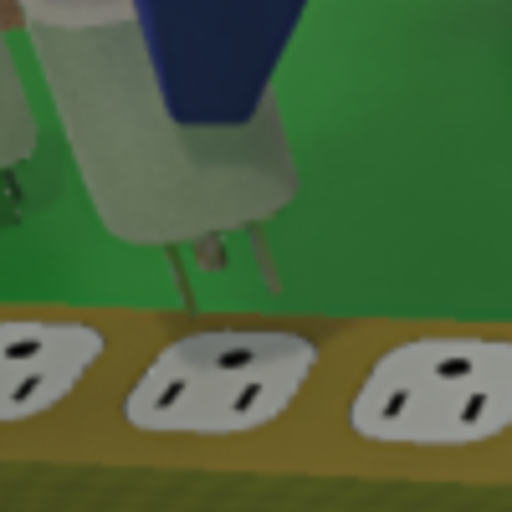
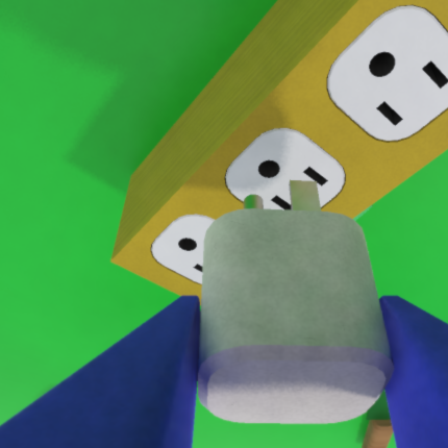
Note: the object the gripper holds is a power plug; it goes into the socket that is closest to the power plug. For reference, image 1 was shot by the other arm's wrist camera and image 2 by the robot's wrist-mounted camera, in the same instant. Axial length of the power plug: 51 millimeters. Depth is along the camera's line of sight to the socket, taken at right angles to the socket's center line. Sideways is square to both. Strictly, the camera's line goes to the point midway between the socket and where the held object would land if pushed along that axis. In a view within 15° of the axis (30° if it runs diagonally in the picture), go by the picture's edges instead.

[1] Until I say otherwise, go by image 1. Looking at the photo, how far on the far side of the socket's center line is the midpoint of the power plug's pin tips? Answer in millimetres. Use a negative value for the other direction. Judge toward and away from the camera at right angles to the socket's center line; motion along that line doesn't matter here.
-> 3.7

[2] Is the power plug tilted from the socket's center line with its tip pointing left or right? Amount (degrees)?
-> right, 1°

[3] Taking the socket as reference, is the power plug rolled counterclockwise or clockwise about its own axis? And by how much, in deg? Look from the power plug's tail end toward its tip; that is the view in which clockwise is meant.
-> counterclockwise, 36°

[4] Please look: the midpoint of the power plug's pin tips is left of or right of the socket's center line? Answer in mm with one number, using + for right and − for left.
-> 4.7

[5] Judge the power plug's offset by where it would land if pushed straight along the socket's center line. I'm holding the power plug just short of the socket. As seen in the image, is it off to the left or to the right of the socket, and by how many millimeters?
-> To the right, 4.7 mm
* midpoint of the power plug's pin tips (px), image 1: (223, 282)
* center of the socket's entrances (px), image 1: (221, 378)
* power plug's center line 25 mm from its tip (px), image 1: (177, 136)
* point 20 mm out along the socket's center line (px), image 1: (186, 268)
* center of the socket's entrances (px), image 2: (285, 180)
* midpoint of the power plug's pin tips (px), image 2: (277, 201)
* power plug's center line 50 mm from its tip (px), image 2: (293, 388)
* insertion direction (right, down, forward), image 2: [0.00, -0.77, 0.63]
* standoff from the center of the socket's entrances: 14.4 mm
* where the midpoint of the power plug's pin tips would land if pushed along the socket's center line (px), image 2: (275, 164)
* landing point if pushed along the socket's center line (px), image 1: (247, 360)
